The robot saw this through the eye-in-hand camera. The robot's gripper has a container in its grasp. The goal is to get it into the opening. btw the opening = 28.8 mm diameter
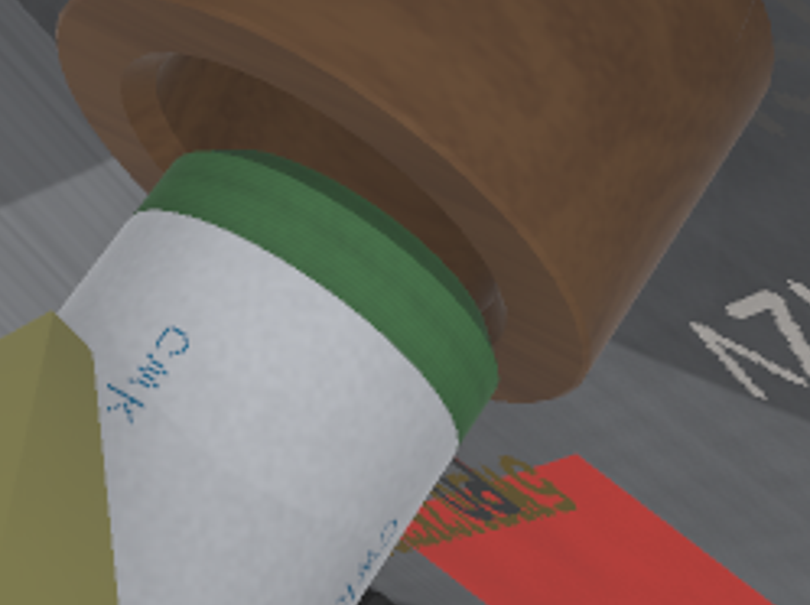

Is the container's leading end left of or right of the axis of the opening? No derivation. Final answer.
Right
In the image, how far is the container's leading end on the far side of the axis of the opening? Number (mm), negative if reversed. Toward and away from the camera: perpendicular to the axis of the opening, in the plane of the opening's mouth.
-6
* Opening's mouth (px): (305, 208)
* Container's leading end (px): (344, 257)
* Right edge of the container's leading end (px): (480, 354)
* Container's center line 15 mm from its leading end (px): (219, 434)
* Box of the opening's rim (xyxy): [141, 71, 482, 336]
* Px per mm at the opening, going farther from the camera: 4.9
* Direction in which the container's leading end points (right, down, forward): [0.58, -0.74, 0.34]
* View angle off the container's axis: 70°
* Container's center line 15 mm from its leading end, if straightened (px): (219, 434)
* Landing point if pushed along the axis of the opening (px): (371, 218)
